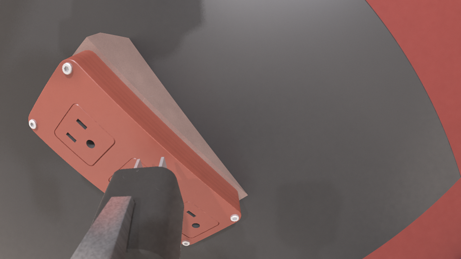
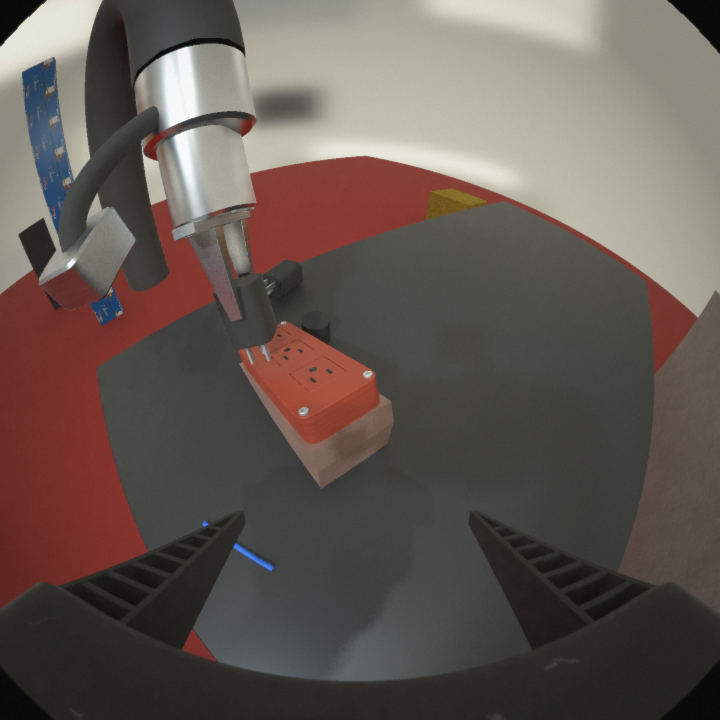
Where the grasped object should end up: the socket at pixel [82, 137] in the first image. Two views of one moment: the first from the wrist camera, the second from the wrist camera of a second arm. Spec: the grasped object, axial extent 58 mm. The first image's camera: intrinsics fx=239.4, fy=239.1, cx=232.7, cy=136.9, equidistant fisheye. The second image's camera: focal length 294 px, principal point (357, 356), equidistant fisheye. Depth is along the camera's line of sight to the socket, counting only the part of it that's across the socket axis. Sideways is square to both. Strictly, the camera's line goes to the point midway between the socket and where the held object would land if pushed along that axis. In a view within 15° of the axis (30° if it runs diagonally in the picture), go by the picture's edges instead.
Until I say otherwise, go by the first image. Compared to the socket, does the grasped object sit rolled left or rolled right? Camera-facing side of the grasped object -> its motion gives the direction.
right
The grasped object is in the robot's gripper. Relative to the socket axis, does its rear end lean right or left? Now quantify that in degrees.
0°
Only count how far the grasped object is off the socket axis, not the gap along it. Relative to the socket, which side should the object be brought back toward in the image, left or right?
Left
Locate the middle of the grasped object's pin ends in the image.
(154, 170)
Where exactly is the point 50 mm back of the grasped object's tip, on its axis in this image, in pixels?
(134, 255)
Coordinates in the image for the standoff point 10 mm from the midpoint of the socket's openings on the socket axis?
(75, 147)
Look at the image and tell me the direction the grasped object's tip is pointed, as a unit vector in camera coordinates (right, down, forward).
[-0.08, -0.52, 0.85]
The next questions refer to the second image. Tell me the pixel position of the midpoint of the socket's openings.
(317, 372)
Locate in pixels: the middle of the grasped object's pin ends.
(263, 356)
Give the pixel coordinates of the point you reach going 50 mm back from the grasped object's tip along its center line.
(240, 293)
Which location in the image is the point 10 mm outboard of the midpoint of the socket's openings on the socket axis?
(313, 359)
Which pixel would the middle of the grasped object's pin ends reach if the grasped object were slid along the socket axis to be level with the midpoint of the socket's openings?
(267, 367)
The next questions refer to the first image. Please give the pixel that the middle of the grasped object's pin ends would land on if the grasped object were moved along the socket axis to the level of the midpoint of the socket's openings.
(157, 160)
